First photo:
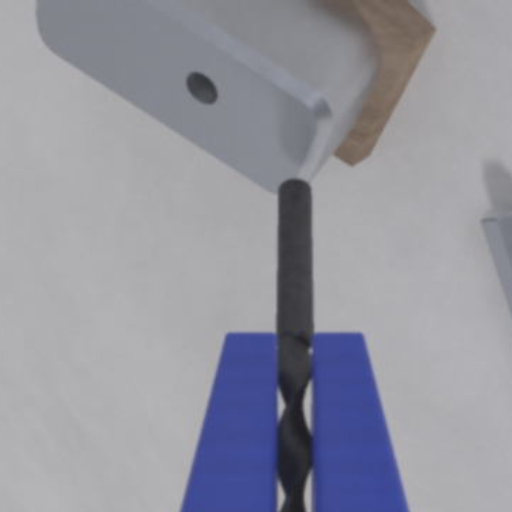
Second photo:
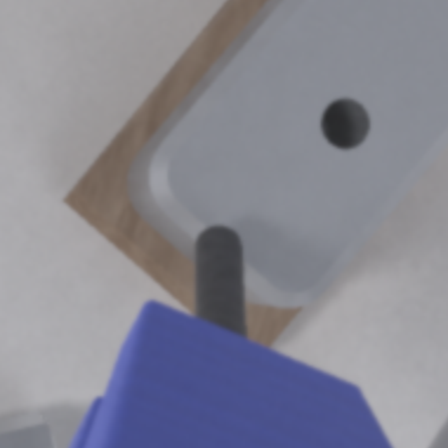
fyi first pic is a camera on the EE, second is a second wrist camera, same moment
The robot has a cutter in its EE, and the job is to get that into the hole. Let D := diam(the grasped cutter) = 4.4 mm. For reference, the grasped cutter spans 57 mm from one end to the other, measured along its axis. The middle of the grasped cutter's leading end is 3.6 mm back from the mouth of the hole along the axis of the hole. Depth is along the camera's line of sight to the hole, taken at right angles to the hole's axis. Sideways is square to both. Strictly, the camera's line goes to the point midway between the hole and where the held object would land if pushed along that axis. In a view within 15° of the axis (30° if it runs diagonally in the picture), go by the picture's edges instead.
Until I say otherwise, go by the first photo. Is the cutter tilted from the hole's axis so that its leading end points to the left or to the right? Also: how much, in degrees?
left, 23°
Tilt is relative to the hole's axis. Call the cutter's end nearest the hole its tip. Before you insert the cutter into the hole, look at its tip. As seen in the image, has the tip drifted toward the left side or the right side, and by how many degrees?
The left side, 23 degrees
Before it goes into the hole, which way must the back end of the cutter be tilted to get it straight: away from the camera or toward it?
The back end must be tilted 17° away from the camera.
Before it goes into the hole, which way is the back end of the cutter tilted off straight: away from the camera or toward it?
The back end is tilted 17° toward the camera.
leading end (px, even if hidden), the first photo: (295, 188)
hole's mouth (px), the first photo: (201, 88)
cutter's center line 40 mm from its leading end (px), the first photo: (295, 457)
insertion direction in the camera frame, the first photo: [0.48, -0.70, 0.53]
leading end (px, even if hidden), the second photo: (218, 244)
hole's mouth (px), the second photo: (345, 123)
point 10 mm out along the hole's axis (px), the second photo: (377, 114)
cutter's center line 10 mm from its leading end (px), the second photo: (219, 296)
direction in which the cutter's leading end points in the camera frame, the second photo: [0.00, -0.53, 0.85]
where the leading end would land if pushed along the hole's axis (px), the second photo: (210, 245)
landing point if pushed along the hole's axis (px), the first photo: (308, 171)
